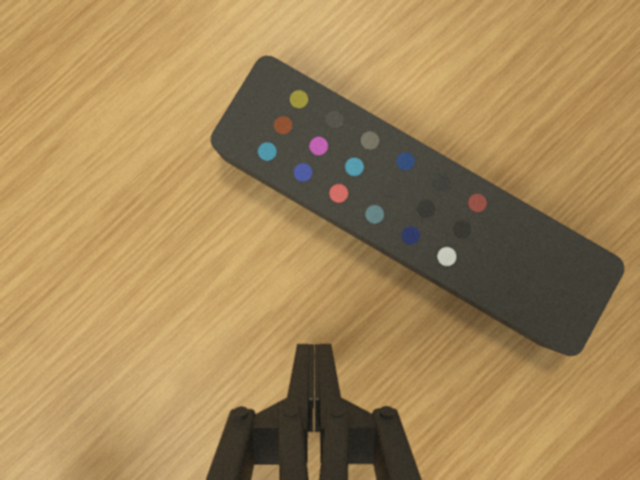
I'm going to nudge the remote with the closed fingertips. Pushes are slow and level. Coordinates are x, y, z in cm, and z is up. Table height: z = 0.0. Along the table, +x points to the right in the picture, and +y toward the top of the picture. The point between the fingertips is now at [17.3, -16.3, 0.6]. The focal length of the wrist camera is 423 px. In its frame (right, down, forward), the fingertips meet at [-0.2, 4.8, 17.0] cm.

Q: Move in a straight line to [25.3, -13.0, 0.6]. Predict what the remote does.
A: It slides, and turns counterclockwise by about 15° (seen from above).

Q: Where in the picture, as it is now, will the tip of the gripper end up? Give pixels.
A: [509, 276]

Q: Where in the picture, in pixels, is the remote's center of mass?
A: [411, 206]

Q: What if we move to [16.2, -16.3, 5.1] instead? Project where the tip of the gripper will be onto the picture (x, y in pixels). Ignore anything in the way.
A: [276, 391]

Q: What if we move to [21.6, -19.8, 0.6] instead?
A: [422, 447]
